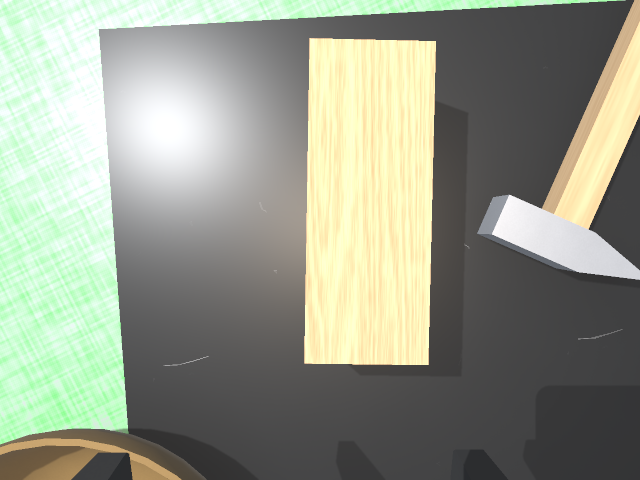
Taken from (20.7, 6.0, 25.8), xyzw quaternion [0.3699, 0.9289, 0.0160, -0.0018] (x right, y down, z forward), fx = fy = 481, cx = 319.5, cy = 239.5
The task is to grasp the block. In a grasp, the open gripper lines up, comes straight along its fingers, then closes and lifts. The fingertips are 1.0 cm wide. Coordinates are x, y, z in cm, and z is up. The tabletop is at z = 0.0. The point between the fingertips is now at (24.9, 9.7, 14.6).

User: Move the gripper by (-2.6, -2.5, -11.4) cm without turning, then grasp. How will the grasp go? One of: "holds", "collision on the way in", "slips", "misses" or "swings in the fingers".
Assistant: collision on the way in
